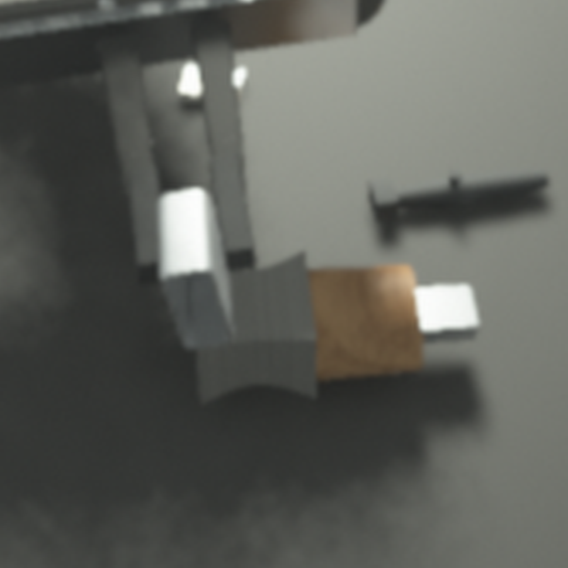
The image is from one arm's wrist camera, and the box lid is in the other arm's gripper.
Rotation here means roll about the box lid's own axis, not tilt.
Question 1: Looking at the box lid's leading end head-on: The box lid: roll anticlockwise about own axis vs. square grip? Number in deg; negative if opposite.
5
